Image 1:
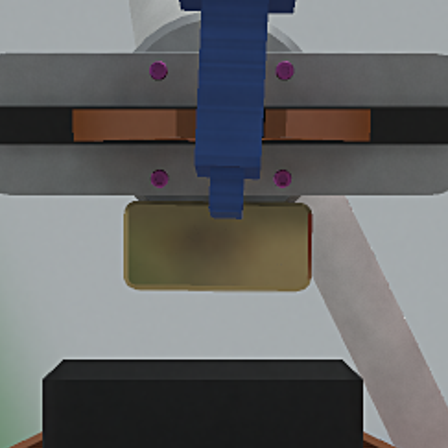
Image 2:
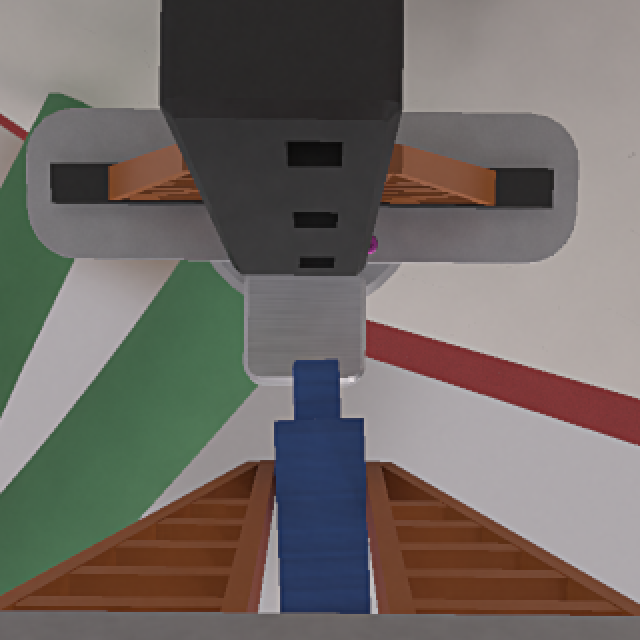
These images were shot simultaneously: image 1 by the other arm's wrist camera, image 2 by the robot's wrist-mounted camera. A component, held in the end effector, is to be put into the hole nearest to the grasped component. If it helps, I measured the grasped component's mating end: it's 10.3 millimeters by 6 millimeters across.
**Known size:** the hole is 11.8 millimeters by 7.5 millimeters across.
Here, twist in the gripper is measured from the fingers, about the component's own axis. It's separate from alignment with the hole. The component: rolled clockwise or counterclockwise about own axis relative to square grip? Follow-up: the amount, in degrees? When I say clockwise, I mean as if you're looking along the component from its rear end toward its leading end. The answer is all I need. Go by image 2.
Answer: clockwise, 2 deg
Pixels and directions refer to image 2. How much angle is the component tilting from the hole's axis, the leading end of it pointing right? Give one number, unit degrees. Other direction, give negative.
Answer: -3
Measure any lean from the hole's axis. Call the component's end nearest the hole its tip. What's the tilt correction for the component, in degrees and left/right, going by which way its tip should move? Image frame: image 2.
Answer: 3° right
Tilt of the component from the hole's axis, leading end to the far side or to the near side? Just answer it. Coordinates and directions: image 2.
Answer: near side
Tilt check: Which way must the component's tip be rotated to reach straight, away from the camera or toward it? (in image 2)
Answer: The tip must be rotated 2° away from the camera.
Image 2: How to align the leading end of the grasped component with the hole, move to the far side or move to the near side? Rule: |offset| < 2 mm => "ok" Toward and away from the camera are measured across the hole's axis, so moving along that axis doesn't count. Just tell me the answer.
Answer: near side
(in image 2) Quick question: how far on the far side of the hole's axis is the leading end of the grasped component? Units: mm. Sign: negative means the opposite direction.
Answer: 4.5
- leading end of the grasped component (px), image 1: (225, 215)
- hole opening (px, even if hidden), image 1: (223, 364)
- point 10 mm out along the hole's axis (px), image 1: (223, 310)
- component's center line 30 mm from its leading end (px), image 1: (233, 49)
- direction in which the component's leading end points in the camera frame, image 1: [-0.05, 1.00, 0.03]
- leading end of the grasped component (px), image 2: (314, 361)
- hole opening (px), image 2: (314, 154)
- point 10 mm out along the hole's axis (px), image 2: (313, 229)
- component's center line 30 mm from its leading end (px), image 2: (322, 582)
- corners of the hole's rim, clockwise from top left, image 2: (284, 141), (343, 141), (341, 167), (287, 166)
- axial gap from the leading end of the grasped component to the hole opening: 27.2 mm
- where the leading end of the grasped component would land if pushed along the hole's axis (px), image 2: (316, 164)
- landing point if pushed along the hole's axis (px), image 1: (226, 364)
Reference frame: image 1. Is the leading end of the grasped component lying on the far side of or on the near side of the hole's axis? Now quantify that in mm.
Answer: near side, 4.5 mm
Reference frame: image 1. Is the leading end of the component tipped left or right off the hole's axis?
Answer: left
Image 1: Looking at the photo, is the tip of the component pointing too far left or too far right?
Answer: It's pointing too far left.
